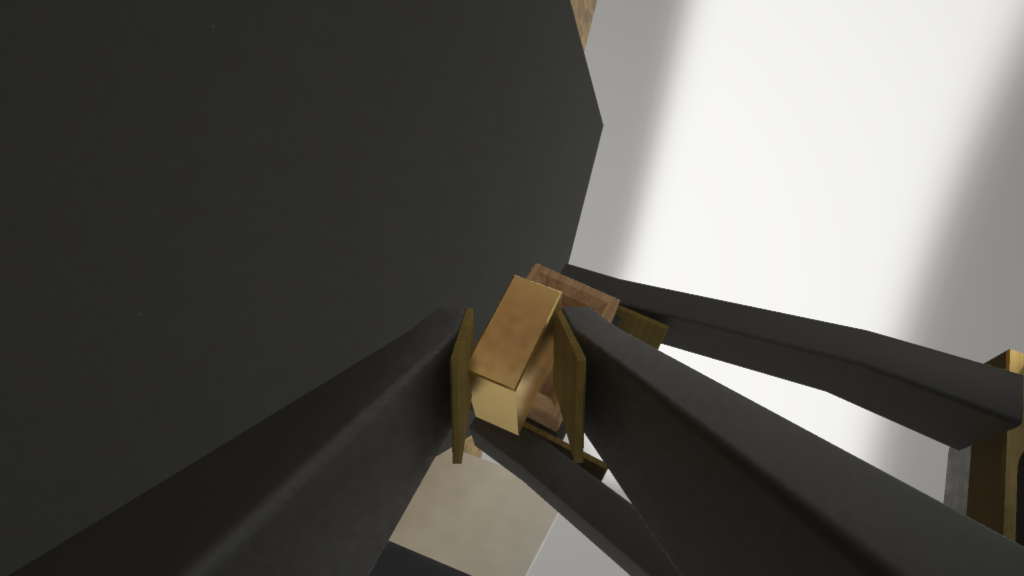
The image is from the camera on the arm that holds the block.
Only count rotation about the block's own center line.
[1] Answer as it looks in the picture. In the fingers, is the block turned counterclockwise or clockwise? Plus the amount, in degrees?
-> clockwise, 25°
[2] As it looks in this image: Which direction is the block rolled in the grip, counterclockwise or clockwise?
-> clockwise
